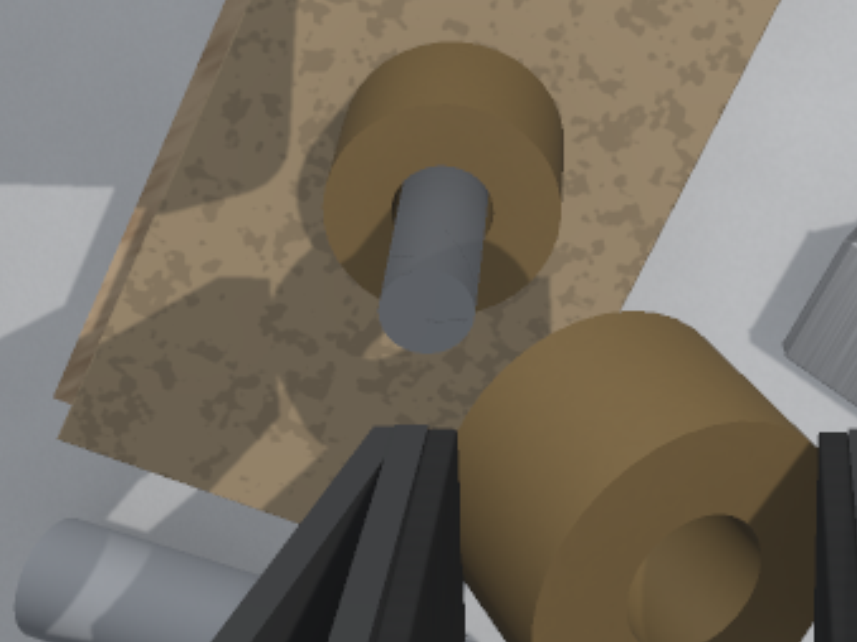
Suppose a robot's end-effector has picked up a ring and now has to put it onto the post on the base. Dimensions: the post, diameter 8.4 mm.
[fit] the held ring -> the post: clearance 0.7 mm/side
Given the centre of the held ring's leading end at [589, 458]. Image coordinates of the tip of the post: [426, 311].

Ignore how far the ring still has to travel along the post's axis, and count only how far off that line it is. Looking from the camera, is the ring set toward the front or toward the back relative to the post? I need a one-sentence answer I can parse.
It is set toward the front.

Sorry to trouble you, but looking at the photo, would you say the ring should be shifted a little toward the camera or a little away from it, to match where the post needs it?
away

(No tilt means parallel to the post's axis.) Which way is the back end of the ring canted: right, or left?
It's canted right.
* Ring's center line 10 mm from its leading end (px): [657, 539]
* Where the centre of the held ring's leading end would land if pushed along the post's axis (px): [592, 204]
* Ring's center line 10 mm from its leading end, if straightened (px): [588, 550]
